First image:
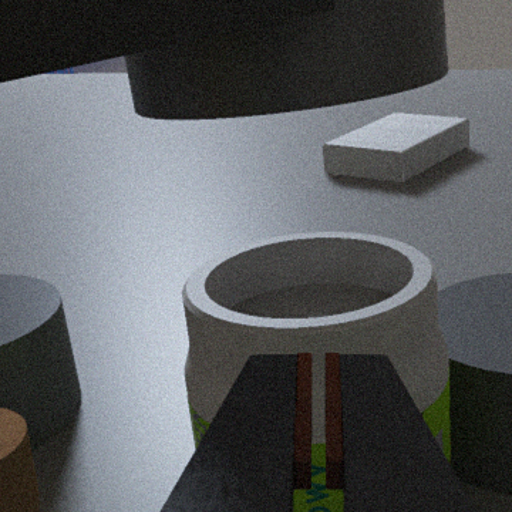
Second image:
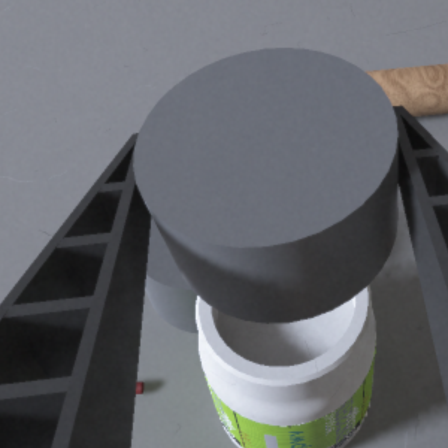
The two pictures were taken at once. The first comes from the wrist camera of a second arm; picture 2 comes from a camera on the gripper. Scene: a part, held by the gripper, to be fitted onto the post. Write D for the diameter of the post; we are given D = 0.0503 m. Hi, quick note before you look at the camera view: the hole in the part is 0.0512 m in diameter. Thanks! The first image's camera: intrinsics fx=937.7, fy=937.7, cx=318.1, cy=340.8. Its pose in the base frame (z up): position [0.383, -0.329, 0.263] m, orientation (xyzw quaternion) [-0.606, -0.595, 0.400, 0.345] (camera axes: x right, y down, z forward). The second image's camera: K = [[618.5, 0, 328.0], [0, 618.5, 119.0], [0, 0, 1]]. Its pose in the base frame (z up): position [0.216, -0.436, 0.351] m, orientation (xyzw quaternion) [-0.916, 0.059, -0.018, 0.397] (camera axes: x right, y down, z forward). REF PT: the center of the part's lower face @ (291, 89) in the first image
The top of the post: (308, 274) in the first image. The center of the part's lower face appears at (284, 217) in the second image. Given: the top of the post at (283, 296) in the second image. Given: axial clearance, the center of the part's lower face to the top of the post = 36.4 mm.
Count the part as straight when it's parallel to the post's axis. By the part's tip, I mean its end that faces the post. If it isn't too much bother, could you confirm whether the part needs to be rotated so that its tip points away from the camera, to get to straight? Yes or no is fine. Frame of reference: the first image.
Yes

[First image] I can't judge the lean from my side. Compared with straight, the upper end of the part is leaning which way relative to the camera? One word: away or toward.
away

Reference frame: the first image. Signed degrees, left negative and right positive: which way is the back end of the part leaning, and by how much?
-2°

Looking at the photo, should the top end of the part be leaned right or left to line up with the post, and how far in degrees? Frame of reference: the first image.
Right, 2°

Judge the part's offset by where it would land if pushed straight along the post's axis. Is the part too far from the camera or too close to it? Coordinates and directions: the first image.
Too close to the camera, by 2.6 mm.

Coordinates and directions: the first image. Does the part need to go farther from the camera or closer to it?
Farther from the camera, by 2.6 mm.
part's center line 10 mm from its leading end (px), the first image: (283, 31)
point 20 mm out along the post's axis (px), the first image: (300, 175)
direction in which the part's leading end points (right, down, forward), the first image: [0.12, 0.92, 0.37]
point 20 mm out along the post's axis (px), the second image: (278, 256)
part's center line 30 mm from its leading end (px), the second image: (265, 135)
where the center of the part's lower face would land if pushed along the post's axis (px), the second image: (292, 296)
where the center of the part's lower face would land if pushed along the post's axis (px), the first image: (307, 279)
